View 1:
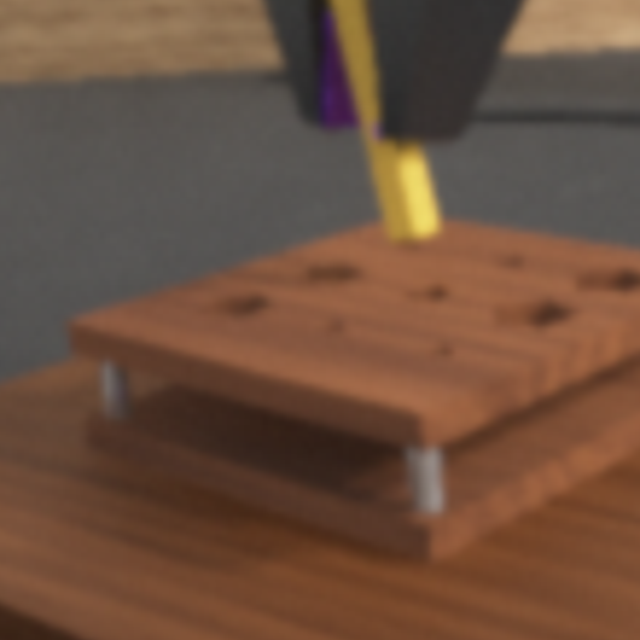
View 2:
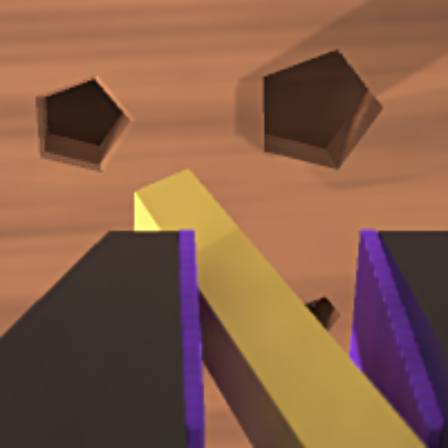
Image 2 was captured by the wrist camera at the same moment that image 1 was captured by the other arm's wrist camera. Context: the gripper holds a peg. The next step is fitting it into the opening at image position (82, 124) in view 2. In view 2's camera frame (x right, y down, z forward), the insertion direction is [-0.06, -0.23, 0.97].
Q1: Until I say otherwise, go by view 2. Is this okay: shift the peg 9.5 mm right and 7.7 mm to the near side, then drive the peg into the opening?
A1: Not yet. That move goes the wrong way. Tilt the peg's rear end 12.9° left, pivoting on its tip. Turn it 2.3° counterclockwise, as seen from its rear end. Shift the peg 9.5 mm left and 7.7 mm to the near side. Then guide it straight in.

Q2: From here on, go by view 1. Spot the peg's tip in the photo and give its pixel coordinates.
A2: (414, 237)

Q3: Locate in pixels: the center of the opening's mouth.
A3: (426, 292)

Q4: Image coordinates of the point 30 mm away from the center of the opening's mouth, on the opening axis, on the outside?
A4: (415, 142)

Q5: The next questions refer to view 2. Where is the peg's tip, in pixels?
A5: (172, 212)

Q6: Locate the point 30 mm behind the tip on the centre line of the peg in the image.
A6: (278, 359)

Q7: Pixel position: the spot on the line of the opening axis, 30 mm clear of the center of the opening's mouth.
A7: (74, 242)

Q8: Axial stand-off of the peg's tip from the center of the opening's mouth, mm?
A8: 8.5 mm

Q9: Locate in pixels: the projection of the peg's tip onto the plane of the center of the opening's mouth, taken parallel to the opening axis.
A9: (167, 181)

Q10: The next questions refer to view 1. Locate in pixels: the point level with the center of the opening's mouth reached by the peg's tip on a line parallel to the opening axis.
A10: (417, 277)

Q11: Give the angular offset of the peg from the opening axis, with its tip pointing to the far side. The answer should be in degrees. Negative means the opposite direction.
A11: -8.8

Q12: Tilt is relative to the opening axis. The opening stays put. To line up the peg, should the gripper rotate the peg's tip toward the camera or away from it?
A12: Rotate the tip 8.8° away from the camera.
